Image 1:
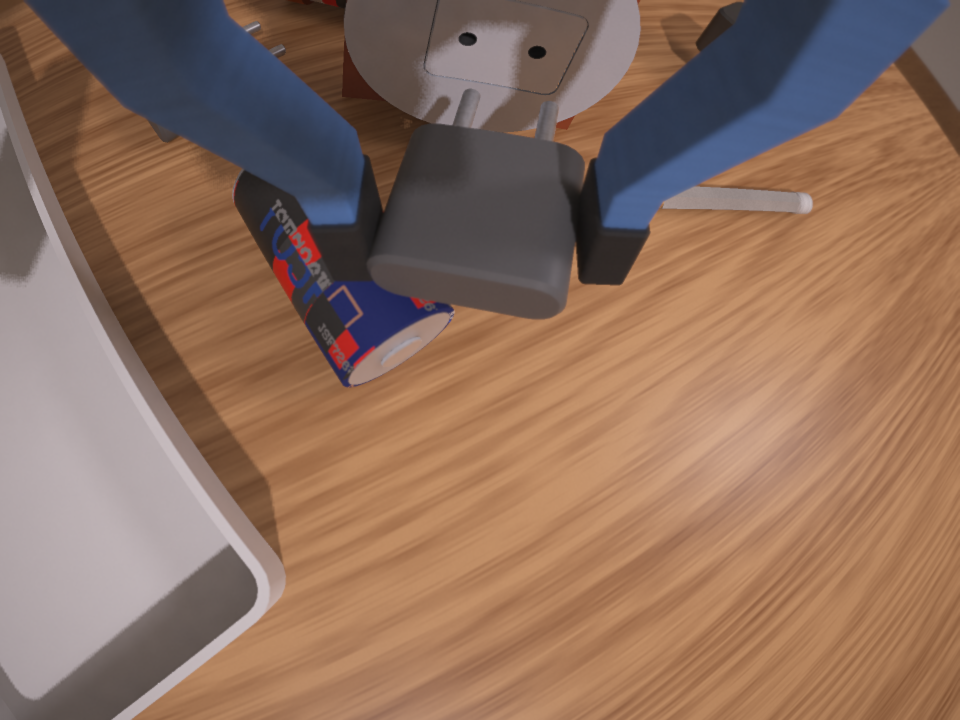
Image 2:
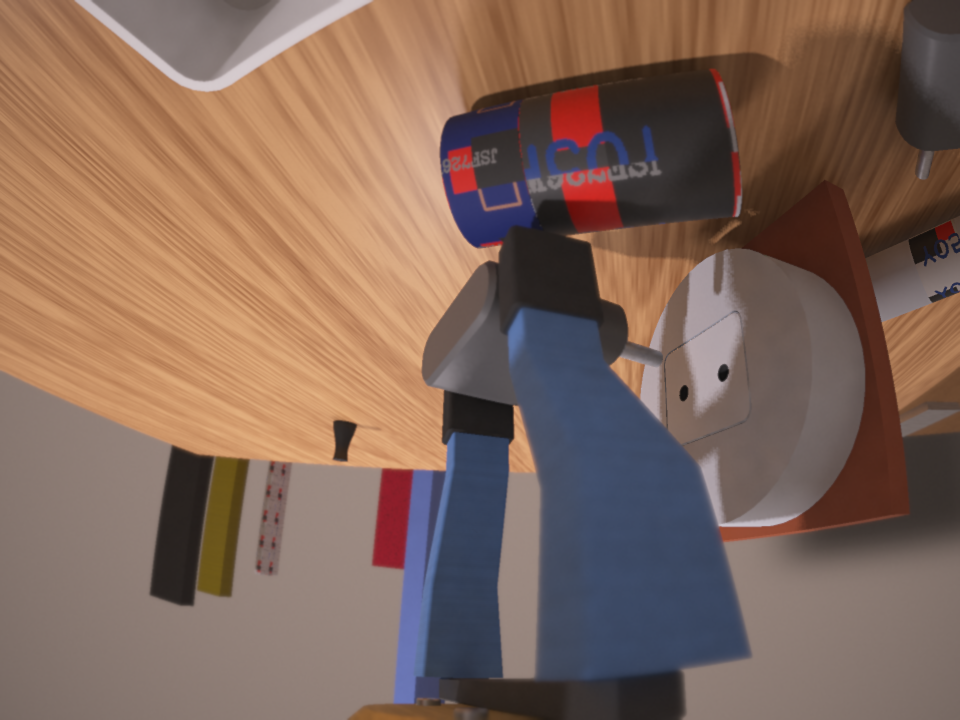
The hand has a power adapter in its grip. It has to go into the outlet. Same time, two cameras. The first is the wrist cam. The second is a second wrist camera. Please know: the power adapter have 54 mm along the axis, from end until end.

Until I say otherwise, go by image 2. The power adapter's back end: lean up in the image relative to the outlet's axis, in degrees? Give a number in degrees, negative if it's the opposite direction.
4.7
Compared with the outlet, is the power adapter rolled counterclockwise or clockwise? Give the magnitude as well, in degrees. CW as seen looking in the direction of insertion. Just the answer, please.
12.2° counterclockwise
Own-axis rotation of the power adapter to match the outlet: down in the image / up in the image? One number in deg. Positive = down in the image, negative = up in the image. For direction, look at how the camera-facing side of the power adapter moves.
12.2
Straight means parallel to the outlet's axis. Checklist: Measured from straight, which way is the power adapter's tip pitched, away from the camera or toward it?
The tip is pitched 9.7° away from the camera.
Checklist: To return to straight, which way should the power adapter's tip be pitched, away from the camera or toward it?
The tip should be pitched 9.7° toward the camera.
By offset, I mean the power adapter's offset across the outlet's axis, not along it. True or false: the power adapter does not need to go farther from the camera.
True
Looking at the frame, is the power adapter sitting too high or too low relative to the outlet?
Too low
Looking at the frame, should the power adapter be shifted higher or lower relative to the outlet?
Higher
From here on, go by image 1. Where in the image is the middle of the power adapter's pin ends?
(511,99)
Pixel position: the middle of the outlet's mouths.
(502,45)
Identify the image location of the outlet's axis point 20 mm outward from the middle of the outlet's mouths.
(503,95)
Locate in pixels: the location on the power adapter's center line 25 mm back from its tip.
(491,176)
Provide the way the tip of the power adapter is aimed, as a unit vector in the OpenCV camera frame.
[0.20, -0.92, 0.33]
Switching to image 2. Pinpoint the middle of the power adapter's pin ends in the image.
(635,377)
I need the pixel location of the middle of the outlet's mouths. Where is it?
(702,383)
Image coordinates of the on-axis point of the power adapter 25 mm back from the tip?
(558,355)
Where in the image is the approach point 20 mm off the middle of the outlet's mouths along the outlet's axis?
(644,373)
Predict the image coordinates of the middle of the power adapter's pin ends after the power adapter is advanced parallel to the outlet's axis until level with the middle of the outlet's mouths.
(699,388)
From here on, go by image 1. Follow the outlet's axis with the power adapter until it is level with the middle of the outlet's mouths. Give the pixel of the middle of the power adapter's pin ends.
(509,43)
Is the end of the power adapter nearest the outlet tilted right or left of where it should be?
right
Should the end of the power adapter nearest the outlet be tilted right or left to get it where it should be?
left
